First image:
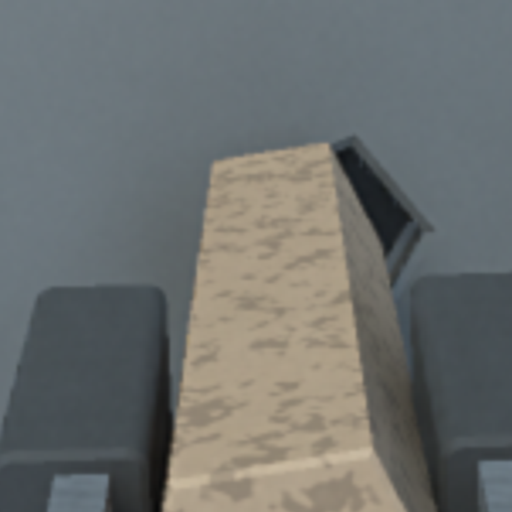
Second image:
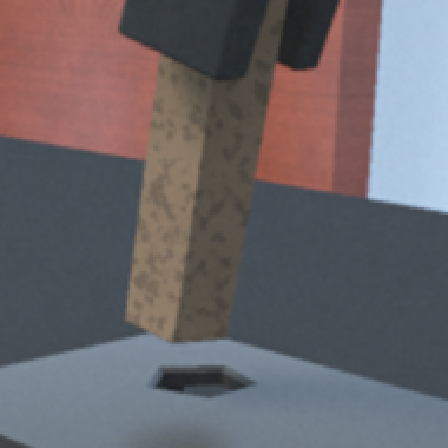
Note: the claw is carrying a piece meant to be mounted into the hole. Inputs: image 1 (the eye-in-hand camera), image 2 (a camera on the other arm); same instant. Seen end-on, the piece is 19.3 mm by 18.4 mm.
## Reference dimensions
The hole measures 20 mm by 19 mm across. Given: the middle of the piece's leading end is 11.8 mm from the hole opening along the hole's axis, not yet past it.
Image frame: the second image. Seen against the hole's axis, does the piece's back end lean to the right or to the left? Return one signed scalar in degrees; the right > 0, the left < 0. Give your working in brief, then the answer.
Leading end at (177, 325)
30 mm back along its center line: (201, 167)
If it were straight, that would be at (178, 161)
The difference has a component of 23.2 px to the right
At about 5.61 px/mm, that's 23.2 / 5.61 = 4.1 mm
Its back end leans asin(4.1 / 30) = 8° that way, so its leading end points to the left
So: 8
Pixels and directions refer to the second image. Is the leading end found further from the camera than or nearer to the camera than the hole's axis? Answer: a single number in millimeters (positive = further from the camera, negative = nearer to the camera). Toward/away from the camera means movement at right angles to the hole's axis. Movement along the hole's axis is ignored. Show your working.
Leading end at (177, 325), hole at (200, 379)
Gap along the axis ≈ 11.8 mm
Pushed straight in, it lands at (176, 384)
Its miss has a component of 5.5 px nearer to the camera
Scale that way ≈ 1.53 px/mm
Offset = 5.5 / 1.53 = 3.6 mm
So: -3.6
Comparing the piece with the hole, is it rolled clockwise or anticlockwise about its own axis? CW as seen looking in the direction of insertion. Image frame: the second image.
clockwise
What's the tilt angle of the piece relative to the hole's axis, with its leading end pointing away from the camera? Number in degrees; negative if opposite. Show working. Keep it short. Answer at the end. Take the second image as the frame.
If it were straight, the piece would be seen about 75° from end-on
It's seen about 69° from end-on
Its back end leans 75 - 69 = 6° nearer to the camera, so its leading end points further from the camera
So: 6
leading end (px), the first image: (283, 229)
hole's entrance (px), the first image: (330, 240)
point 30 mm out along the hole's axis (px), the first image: (347, 266)
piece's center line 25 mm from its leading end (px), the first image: (285, 299)
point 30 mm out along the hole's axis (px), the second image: (202, 225)
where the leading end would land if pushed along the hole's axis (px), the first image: (280, 221)
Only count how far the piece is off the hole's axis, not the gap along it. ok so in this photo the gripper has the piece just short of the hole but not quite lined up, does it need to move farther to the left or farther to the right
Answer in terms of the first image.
farther to the right
